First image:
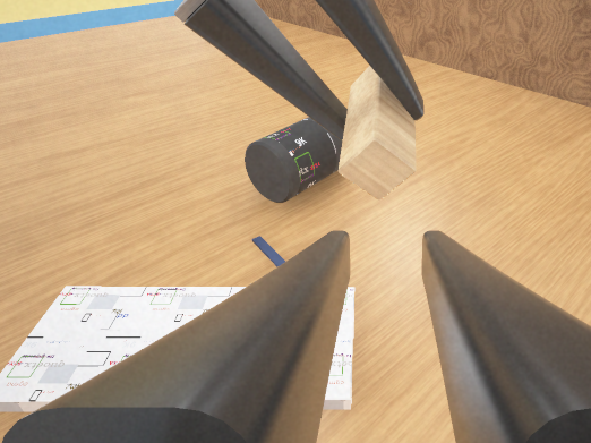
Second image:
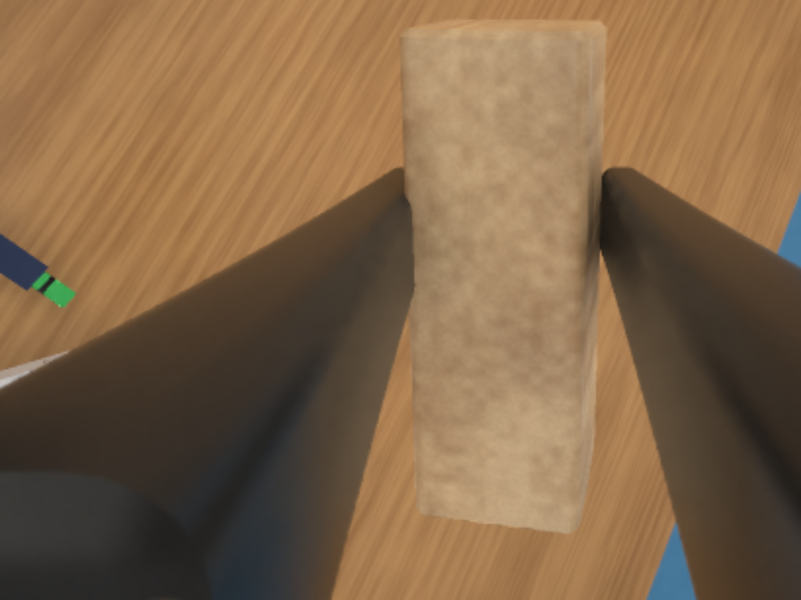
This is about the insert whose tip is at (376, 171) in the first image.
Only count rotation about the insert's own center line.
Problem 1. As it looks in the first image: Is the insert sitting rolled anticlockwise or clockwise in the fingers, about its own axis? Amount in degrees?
11° anticlockwise
